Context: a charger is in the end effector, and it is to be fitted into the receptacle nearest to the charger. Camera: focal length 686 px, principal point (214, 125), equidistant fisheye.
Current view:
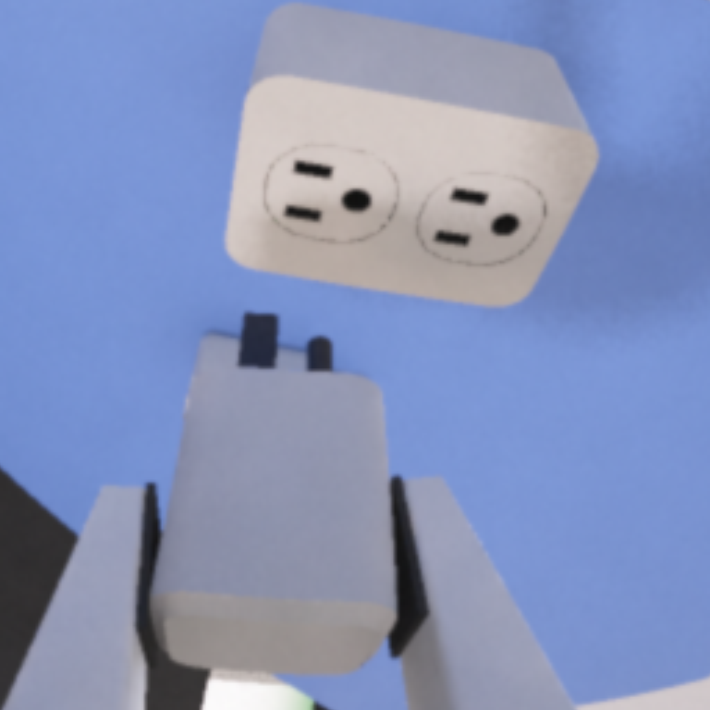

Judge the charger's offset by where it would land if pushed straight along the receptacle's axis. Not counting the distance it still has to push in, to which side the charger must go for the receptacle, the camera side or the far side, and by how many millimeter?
To the camera side, 4 mm.
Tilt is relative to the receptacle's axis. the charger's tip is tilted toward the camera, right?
no
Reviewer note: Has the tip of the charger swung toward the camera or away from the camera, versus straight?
The tip has swung 7° away from the camera.
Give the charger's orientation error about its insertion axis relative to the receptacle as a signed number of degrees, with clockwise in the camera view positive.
-6°
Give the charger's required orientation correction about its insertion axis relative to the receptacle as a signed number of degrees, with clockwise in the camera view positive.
6°
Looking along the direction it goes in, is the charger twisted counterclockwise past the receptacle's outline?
Yes.
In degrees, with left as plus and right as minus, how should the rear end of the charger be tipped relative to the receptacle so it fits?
+3°
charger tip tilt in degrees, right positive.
-3
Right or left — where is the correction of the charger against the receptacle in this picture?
Right
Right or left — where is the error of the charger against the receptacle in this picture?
Left
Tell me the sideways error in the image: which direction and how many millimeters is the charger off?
Left, 6 mm
